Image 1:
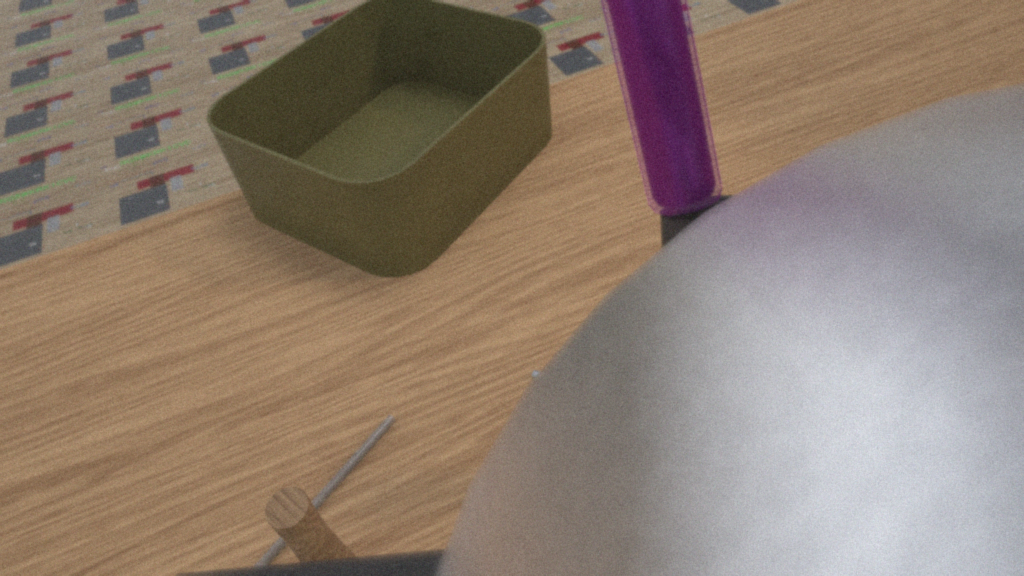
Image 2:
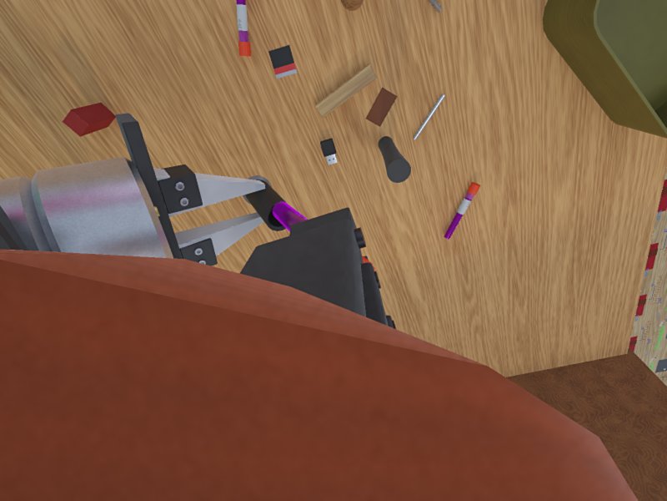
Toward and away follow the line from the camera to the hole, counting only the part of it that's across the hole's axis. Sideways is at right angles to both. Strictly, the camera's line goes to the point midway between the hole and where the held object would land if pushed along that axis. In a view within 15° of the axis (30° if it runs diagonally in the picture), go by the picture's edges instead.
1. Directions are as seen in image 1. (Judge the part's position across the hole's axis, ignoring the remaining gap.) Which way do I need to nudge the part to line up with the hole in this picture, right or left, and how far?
Right, 4.7 mm
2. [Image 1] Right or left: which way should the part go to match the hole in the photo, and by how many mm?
Right, 4.7 mm
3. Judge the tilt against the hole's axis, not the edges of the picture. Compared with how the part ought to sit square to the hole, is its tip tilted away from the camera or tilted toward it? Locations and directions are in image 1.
Away from the camera
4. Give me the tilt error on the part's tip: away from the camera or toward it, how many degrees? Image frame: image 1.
Away from the camera, 7°
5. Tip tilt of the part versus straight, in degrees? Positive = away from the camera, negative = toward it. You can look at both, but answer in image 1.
+7°
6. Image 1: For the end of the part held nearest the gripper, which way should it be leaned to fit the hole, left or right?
right
